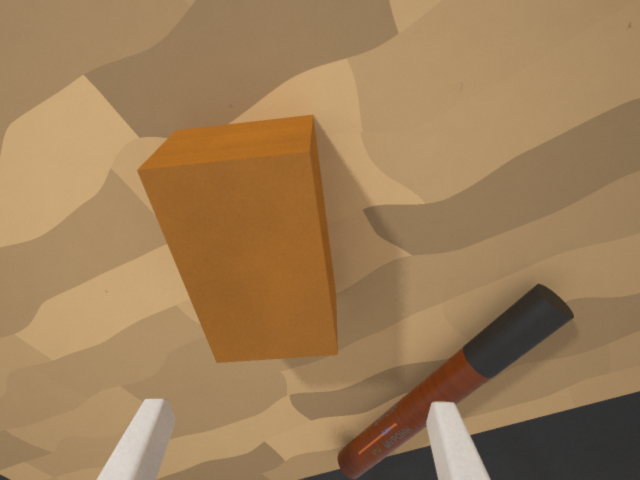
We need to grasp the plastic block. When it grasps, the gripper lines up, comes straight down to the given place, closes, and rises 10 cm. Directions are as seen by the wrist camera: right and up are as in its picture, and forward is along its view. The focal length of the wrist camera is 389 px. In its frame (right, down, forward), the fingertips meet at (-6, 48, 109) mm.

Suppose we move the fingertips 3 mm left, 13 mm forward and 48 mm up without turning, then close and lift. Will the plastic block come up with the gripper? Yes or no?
Yes
